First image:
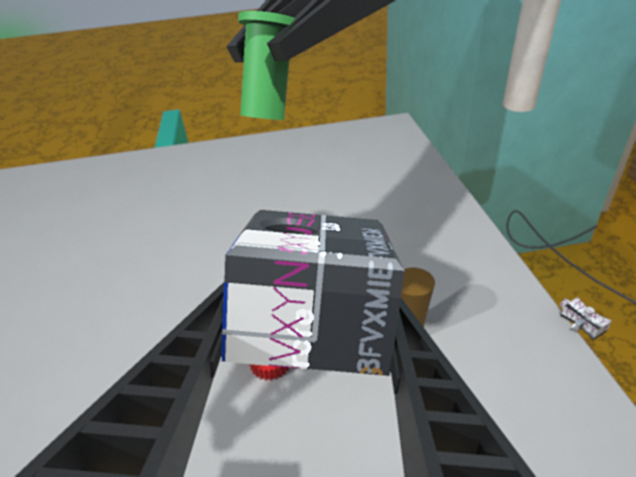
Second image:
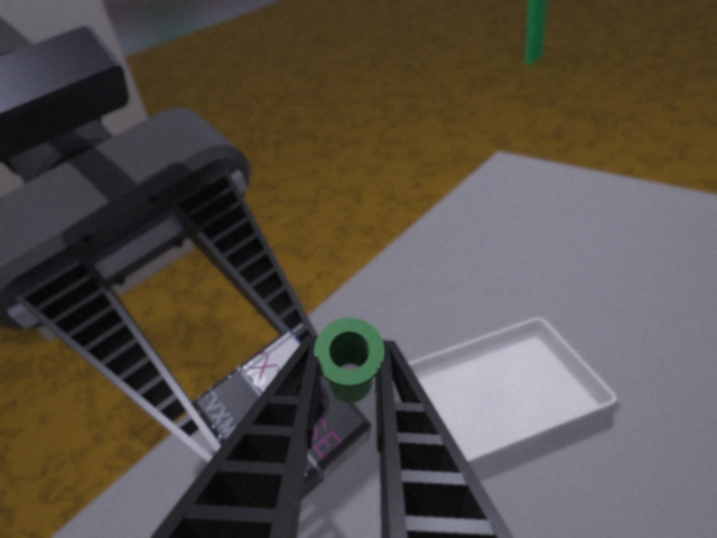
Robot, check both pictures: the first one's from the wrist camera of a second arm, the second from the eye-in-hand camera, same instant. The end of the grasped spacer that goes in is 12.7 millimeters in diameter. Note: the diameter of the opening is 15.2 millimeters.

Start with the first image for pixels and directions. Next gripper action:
Shift the grasped spacer 10.2 mm right and 12.0 mm towards the camera. Then slide it straight in.
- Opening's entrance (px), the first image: [291, 225]
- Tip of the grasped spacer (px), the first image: [262, 117]
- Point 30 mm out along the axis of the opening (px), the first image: [299, 117]
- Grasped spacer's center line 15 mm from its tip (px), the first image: [266, 62]
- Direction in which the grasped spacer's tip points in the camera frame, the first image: [-0.11, 0.96, 0.26]
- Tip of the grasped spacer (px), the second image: [350, 380]
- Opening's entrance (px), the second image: [302, 403]
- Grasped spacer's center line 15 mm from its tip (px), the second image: [349, 364]
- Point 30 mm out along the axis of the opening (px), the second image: [295, 376]
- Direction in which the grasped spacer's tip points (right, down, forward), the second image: [0.00, 0.47, 0.88]
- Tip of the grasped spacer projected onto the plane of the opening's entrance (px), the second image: [349, 406]
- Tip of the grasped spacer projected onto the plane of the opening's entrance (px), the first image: [257, 214]
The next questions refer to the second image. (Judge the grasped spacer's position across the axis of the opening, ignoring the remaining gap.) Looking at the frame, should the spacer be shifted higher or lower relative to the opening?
Higher
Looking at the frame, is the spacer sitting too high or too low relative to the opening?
Too low
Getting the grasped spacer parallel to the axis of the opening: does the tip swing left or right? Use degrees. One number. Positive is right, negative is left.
-1.1
